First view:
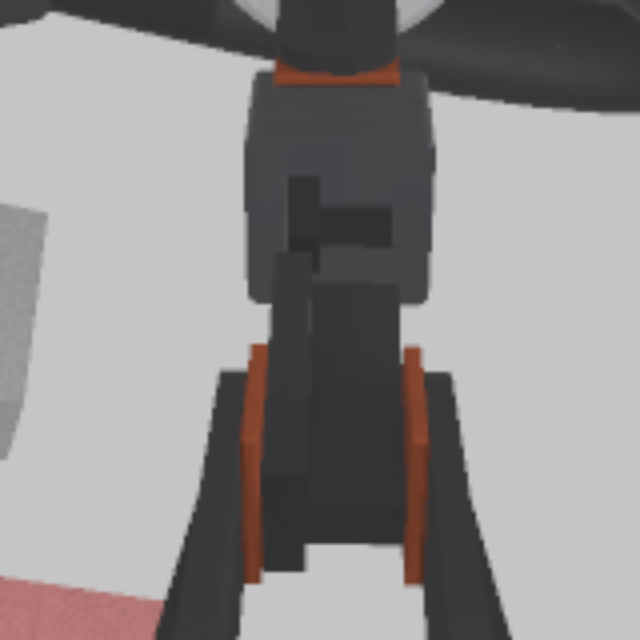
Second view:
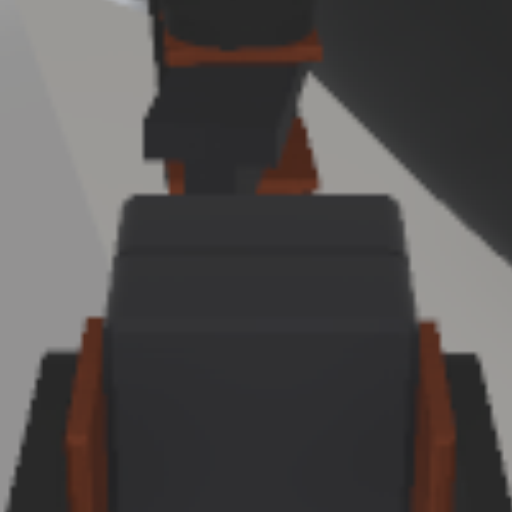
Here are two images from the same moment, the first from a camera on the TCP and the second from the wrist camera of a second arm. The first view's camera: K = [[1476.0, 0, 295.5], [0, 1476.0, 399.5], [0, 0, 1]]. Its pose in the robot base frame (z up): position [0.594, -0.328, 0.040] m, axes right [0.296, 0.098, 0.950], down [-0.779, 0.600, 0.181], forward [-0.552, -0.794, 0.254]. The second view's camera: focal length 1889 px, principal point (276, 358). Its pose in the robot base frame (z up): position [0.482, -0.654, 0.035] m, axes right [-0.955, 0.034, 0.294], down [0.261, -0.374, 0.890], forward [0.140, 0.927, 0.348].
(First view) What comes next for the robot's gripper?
Swing the gripped piece's tail end 8° to the near side, pivoting on its tip. Shift the gripped piece 5.3 mm to the far side. Then guide it straight in.
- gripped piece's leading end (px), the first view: (336, 301)
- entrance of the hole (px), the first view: (338, 226)
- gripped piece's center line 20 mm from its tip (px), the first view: (335, 422)
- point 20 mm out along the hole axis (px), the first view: (337, 305)
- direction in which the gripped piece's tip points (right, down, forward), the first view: [0.03, -0.68, 0.74]
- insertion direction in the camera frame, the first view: [0.03, -0.57, 0.82]
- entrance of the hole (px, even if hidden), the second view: (261, 317)
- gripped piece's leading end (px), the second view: (210, 188)
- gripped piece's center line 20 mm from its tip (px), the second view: (238, 116)
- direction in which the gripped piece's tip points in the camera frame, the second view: [-0.13, 0.48, -0.87]
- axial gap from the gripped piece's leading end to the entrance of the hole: 28.0 mm
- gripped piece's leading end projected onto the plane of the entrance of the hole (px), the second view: (202, 315)
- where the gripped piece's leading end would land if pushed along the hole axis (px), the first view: (338, 190)
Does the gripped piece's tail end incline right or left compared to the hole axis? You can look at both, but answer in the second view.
right
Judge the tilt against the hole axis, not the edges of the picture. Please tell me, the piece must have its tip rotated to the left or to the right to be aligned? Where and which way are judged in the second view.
To the right.
